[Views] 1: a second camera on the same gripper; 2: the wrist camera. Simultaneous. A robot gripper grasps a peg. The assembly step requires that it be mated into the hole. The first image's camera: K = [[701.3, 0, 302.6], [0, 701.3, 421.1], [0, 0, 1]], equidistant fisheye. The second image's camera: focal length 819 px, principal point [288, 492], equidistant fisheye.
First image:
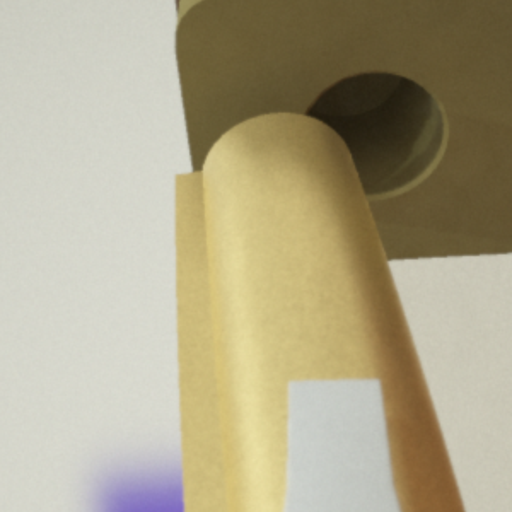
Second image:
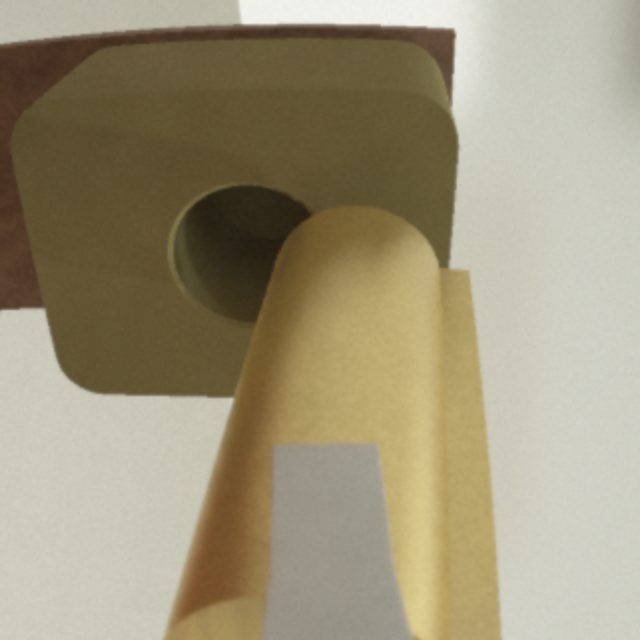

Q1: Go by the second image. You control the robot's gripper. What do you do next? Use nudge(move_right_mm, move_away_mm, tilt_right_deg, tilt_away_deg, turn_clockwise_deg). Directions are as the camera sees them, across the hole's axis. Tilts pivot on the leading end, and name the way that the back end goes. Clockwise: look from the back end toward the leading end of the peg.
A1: nudge(-22.7, 5.4, 2, 1, 0)
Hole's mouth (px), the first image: [374, 139]
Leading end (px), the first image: [278, 178]
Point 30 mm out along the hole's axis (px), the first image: [401, 212]
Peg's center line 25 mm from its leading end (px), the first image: [292, 250]
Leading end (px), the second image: [357, 282]
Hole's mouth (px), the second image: [249, 258]
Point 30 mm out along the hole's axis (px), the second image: [227, 335]
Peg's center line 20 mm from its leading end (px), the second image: [350, 334]
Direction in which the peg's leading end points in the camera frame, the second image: [0.13, -0.67, 0.73]
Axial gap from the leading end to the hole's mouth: 12 mm
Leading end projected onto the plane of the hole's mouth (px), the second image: [358, 254]
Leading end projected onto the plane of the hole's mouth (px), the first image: [274, 151]
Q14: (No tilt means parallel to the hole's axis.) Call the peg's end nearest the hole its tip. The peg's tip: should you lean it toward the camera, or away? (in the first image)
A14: away
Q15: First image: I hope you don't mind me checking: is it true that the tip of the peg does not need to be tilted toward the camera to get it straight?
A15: Yes
